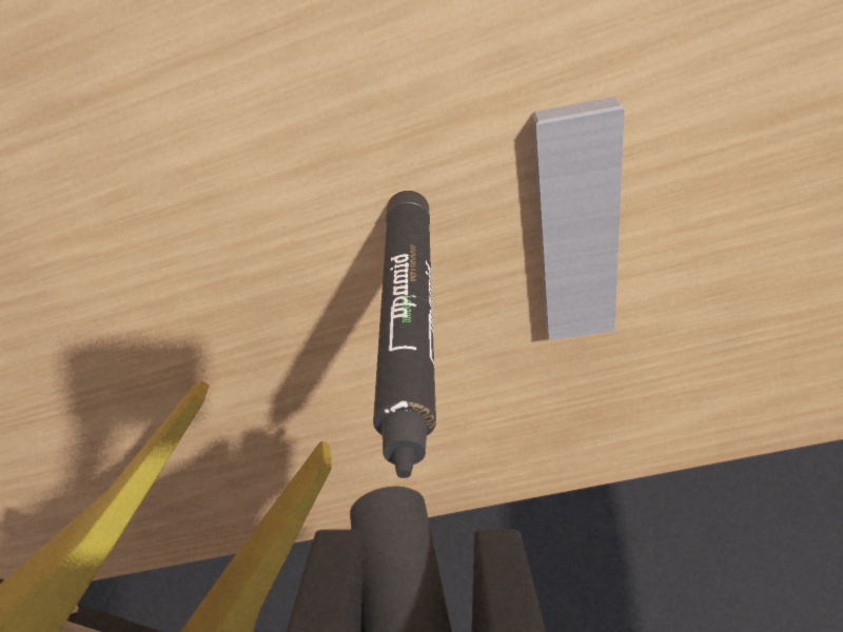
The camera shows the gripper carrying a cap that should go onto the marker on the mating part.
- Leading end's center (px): (387, 507)
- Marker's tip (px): (403, 474)
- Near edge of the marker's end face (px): (404, 470)
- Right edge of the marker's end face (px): (411, 474)
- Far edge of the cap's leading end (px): (387, 526)
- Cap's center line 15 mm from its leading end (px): (399, 587)
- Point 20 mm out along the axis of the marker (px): (402, 575)
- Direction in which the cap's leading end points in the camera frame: [-0.18, -0.66, 0.73]
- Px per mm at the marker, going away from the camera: 2.9
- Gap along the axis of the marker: 7 mm
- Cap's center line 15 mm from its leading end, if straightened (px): (384, 588)

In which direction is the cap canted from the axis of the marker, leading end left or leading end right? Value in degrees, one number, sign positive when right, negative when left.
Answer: -10

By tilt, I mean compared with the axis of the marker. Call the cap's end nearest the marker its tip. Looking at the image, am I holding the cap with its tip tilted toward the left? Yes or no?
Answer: Yes
